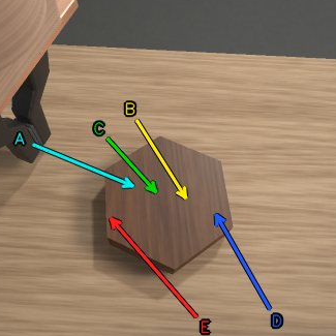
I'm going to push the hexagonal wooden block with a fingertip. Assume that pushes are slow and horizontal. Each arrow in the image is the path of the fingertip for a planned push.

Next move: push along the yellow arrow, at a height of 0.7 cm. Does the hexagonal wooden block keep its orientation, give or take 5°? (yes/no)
no
